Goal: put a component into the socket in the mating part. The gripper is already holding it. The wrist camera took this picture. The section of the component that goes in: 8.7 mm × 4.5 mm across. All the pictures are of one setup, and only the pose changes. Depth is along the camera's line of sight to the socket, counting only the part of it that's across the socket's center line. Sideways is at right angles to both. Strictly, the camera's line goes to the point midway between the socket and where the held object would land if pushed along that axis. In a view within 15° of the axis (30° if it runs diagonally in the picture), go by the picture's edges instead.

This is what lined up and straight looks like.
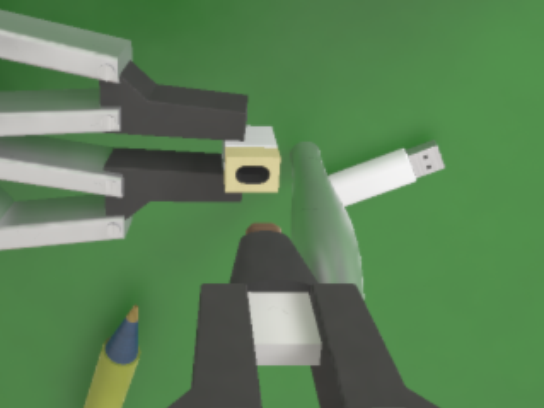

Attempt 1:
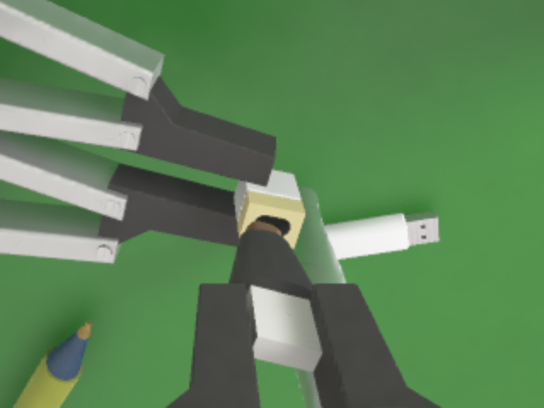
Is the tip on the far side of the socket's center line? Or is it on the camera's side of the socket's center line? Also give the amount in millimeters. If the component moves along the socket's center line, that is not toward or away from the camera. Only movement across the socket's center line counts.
camera's side, 6.1 mm
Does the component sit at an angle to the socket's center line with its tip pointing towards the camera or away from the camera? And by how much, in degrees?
0°
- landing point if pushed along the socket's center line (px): [258, 207]
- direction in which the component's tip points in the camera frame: [-0.02, -0.42, 0.91]

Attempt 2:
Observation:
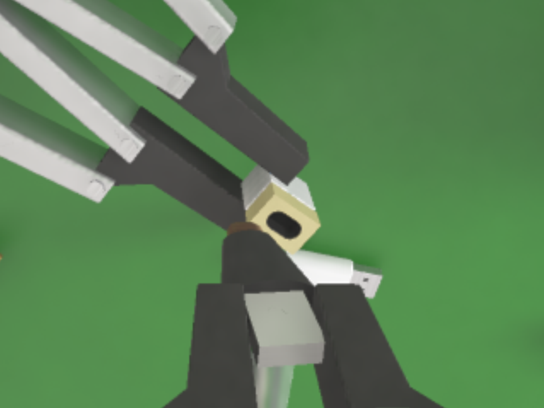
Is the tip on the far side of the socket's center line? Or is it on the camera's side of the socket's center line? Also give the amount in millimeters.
camera's side, 4.6 mm
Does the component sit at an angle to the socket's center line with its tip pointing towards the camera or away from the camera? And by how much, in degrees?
towards, 2°
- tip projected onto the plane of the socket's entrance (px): [241, 216]
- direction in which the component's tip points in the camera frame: [-0.16, -0.43, 0.89]

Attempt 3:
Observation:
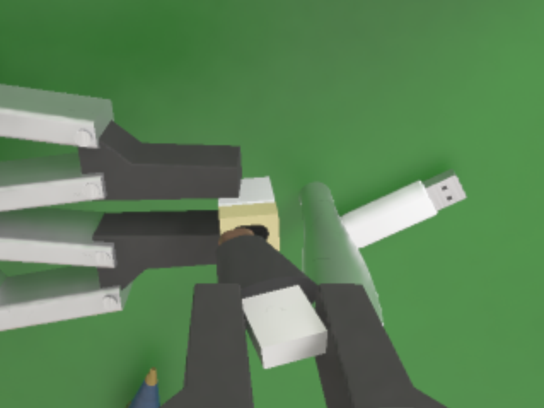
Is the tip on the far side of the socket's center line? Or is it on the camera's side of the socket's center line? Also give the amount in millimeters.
camera's side, 5.6 mm
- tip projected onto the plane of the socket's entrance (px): [232, 217]
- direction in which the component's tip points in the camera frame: [-0.22, -0.37, 0.91]

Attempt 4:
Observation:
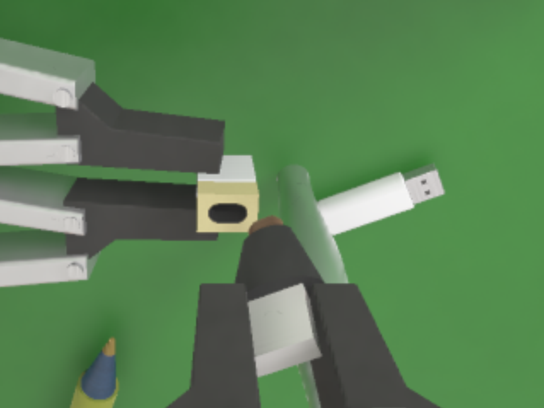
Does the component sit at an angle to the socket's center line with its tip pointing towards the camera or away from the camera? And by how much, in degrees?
towards, 3°
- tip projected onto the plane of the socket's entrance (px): [262, 212]
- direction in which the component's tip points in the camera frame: [-0.01, -0.46, 0.89]

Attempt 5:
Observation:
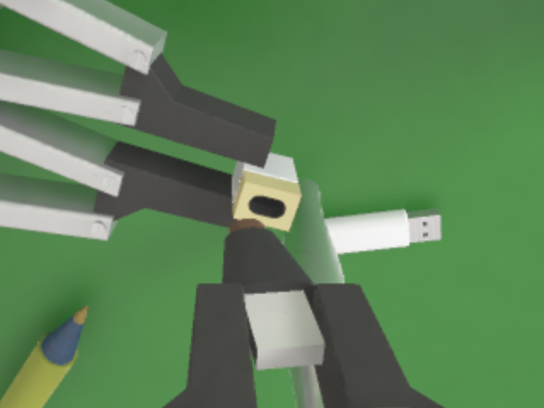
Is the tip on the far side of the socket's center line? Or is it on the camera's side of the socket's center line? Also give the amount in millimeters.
camera's side, 2.1 mm
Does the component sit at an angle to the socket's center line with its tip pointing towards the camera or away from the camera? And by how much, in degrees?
towards, 4°
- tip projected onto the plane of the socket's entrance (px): [243, 202]
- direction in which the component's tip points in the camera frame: [-0.14, -0.45, 0.88]

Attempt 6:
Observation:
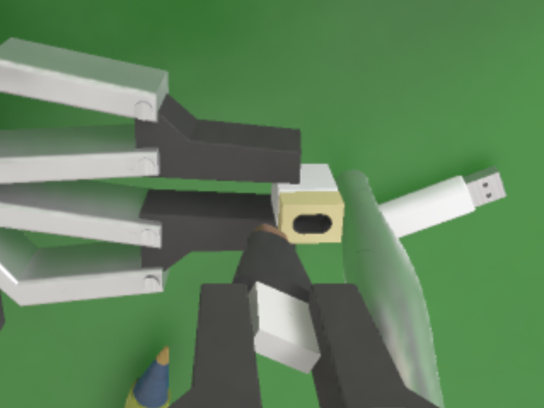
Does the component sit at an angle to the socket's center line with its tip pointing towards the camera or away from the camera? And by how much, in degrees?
away, 3°
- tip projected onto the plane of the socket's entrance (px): [269, 228]
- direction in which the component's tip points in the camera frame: [0.03, -0.38, 0.92]

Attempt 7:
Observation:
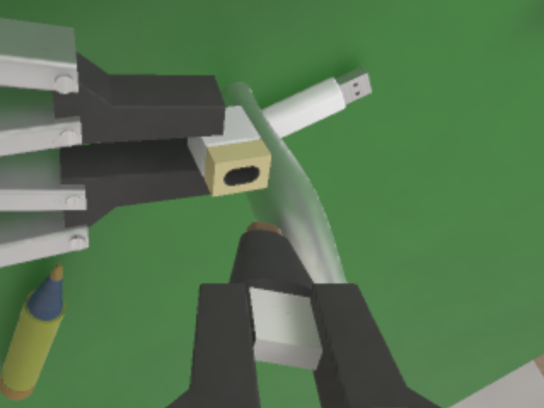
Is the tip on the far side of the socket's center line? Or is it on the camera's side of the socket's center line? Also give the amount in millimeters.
far side, 4.2 mm
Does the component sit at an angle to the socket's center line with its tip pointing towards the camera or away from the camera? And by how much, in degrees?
away, 20°
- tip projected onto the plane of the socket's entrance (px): [241, 189]
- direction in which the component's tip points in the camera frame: [-0.02, -0.42, 0.91]
